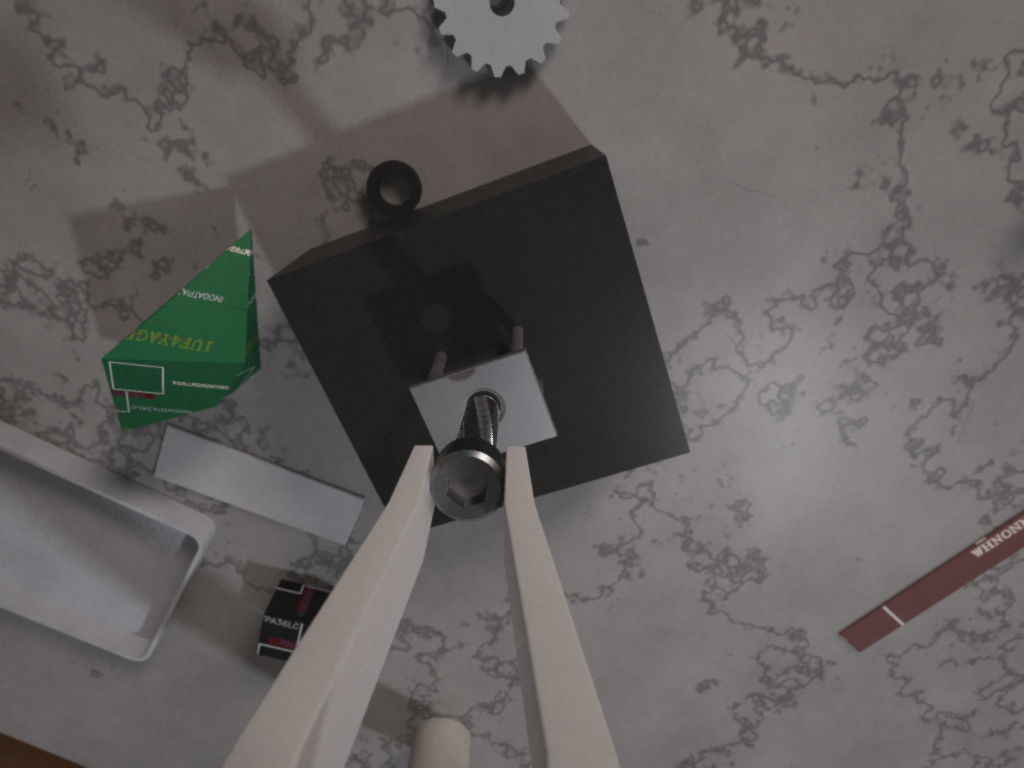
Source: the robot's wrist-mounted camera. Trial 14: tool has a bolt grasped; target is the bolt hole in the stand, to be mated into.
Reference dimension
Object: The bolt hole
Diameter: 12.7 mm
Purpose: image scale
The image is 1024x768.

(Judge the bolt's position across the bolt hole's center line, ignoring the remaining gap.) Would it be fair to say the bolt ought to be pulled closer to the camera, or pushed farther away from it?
pushed
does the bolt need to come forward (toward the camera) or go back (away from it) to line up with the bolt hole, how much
back, 7 mm
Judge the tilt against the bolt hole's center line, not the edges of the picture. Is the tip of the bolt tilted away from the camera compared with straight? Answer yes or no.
yes
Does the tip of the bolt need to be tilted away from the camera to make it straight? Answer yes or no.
no
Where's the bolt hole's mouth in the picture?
(483,408)
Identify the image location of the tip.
(482,411)
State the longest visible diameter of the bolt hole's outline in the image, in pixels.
34
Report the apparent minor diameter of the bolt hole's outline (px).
30
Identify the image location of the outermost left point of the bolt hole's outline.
(466,406)
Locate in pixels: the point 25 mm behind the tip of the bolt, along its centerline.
(478,433)
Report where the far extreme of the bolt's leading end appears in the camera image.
(480,427)
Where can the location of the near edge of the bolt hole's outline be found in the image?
(485,392)
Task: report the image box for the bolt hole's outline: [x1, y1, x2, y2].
[466, 392, 500, 423]
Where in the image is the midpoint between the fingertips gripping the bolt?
(470,474)
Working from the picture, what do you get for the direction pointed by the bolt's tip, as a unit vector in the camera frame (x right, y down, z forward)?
[0.01, -0.23, 0.97]
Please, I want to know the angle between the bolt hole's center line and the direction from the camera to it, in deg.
26.4
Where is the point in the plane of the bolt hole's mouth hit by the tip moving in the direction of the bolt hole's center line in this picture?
(485,392)
